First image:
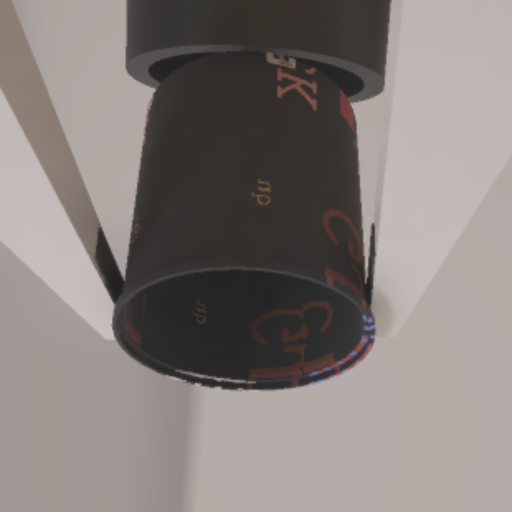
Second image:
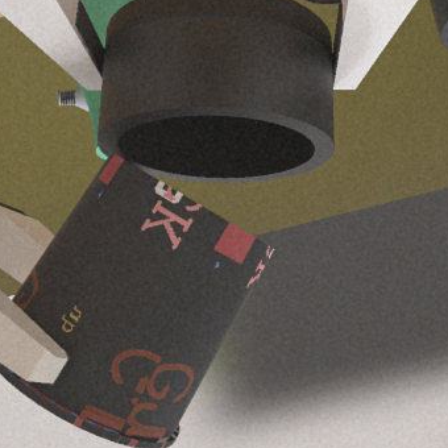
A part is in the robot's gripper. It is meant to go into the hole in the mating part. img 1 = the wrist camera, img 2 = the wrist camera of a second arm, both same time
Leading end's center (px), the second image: (193, 201)
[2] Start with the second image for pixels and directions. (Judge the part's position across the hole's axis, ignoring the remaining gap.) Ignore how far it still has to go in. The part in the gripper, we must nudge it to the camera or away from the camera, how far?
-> To the camera, 3.5 mm.
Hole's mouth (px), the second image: (217, 151)
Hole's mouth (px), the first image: (257, 81)
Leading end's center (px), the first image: (252, 133)
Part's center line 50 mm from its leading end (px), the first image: (246, 302)
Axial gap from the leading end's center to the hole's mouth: 14.4 mm
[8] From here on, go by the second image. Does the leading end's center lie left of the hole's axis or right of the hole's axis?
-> Left
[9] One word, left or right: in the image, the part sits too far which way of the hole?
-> left
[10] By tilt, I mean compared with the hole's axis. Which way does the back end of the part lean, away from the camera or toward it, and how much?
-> Away from the camera, 13 degrees.
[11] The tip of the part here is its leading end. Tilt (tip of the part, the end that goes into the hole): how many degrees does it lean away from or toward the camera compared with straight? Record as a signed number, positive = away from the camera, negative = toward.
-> -13°
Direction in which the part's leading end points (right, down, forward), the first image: [0.01, -0.93, 0.36]
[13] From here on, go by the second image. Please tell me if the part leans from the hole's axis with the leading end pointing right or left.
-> Right
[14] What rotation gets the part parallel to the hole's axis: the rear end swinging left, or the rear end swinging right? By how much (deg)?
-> Right, 29 degrees
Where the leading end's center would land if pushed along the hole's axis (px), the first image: (254, 74)
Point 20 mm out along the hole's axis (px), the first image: (253, 159)
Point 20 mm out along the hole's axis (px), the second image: (215, 218)
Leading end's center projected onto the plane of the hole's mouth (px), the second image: (195, 154)
